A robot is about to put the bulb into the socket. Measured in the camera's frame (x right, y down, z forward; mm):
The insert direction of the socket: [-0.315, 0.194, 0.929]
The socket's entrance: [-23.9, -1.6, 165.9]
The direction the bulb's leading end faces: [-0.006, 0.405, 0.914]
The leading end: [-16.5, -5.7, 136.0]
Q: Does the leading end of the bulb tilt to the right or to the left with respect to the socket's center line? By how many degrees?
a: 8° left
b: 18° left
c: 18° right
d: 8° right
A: c

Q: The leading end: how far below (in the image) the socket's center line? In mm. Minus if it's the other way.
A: 2.1

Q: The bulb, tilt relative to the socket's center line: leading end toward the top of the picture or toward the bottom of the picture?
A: down

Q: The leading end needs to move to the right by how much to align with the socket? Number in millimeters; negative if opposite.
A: 2.6
